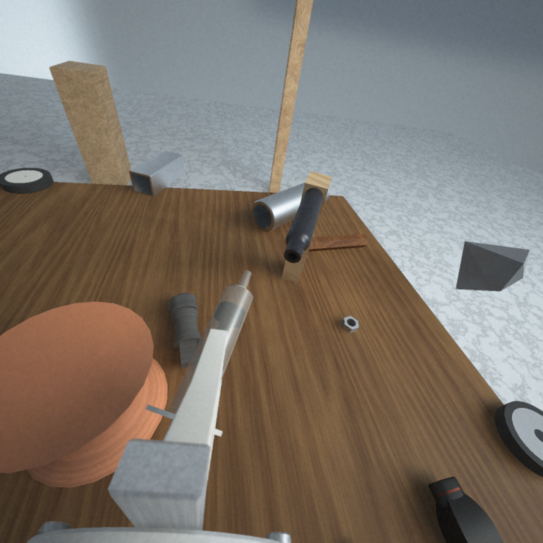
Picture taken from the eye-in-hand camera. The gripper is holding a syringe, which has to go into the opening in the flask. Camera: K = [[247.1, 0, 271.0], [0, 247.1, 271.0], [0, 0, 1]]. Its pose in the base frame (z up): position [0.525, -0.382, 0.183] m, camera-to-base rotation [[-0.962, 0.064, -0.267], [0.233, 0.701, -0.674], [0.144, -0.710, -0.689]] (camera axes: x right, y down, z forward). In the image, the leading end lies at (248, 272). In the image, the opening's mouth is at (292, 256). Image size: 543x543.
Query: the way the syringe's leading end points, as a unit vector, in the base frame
[-0.47, -0.86, 0.20]
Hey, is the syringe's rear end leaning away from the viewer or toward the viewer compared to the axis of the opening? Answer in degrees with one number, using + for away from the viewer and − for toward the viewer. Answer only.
11
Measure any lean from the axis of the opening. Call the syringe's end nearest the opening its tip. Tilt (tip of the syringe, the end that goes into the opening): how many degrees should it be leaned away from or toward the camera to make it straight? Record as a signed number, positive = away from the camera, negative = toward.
11°
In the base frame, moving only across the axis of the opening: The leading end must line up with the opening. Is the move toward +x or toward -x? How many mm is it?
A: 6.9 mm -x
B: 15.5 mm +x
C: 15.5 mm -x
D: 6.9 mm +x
C
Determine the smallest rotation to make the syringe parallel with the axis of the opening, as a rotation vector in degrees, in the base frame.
[10, -6, -1]
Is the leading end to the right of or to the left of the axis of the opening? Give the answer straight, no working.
left
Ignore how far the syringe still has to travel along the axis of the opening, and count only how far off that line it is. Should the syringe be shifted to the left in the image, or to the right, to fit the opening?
It should be shifted to the right.
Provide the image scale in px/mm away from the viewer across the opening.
1.4
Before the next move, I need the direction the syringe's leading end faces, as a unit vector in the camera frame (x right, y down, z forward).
[0.28, -0.78, 0.57]
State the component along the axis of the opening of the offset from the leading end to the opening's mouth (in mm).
22.9 mm
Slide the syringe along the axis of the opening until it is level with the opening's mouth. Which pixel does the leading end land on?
(261, 246)
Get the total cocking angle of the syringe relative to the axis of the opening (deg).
12°
